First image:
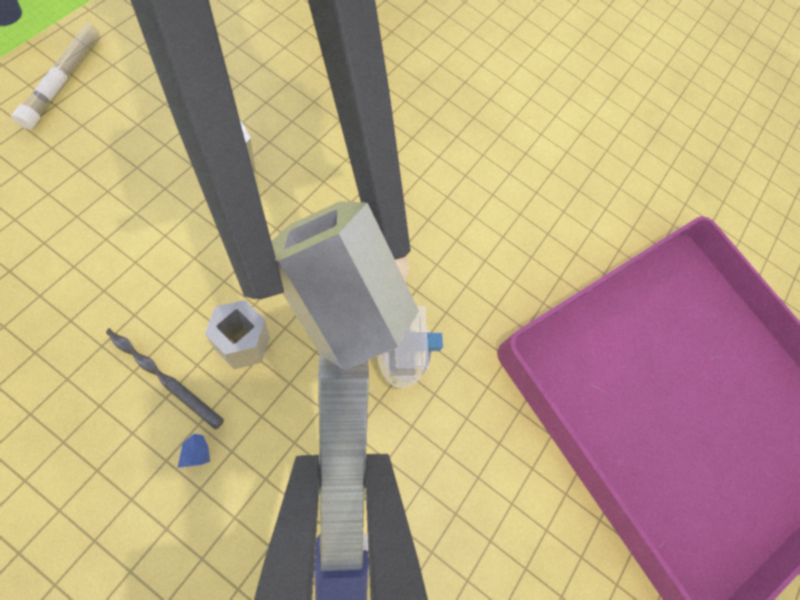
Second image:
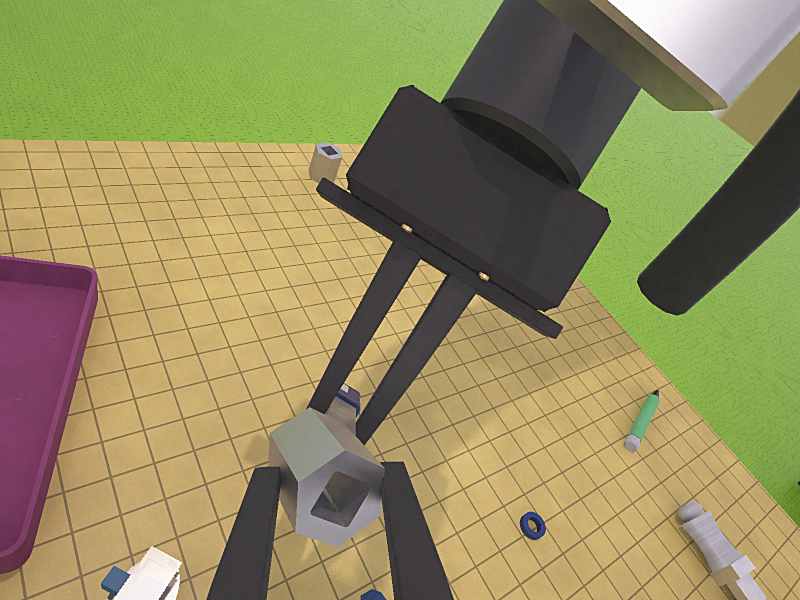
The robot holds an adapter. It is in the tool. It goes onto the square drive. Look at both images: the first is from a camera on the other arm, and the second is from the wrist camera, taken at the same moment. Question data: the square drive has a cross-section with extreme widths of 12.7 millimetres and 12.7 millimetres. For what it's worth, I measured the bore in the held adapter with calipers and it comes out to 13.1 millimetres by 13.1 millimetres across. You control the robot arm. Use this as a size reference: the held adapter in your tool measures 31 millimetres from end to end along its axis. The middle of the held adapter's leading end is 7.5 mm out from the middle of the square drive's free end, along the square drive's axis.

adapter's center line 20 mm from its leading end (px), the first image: (333, 268)
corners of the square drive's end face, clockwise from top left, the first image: (319, 350), (367, 350), (369, 378), (317, 378)

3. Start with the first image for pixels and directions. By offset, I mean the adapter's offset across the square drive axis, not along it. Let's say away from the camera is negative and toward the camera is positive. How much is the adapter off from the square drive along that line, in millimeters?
-3 mm

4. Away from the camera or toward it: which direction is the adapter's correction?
Toward the camera.
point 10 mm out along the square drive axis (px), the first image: (344, 330)
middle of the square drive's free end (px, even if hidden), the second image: (329, 446)
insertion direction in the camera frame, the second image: [-0.08, 0.06, 1.00]
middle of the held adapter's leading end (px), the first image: (369, 333)
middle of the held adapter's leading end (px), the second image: (306, 448)
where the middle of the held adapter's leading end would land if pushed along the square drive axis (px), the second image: (309, 443)
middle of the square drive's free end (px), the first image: (343, 363)
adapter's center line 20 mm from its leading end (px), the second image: (327, 479)

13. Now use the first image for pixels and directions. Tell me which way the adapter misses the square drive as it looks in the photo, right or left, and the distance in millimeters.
Right, 6 millimeters

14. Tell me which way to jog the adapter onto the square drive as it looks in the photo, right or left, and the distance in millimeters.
Left, 6 millimeters
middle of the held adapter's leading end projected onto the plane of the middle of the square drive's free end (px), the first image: (368, 358)
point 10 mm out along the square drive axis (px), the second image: (328, 453)

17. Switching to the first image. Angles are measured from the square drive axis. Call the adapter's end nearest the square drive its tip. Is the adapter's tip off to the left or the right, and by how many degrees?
The right, 27°

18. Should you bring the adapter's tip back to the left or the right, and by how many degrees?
The left, 27°

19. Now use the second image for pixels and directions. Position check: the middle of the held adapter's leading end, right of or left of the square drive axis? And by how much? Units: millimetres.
7 mm left

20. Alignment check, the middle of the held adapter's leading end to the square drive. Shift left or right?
right
